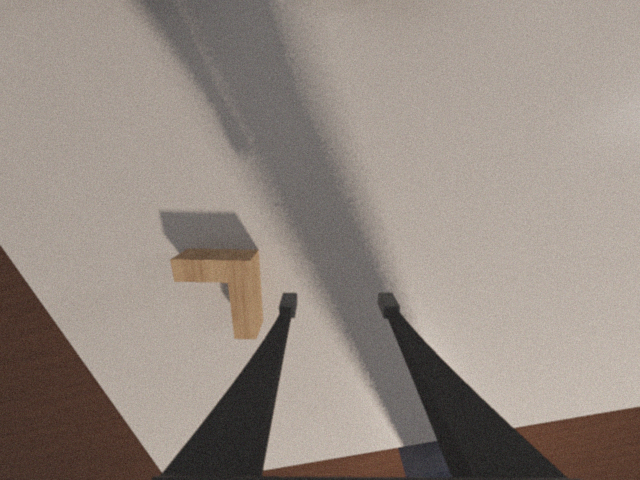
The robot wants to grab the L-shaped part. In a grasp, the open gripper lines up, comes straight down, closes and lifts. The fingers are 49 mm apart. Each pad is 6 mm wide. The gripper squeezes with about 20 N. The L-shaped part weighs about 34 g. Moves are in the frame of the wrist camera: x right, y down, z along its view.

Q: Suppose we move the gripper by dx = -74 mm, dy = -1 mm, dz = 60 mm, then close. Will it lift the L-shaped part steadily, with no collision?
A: Yes.

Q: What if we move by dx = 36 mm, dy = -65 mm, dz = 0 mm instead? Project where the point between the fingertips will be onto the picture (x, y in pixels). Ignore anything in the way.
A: (396, 191)

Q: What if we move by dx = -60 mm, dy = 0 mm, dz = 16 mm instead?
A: (247, 292)
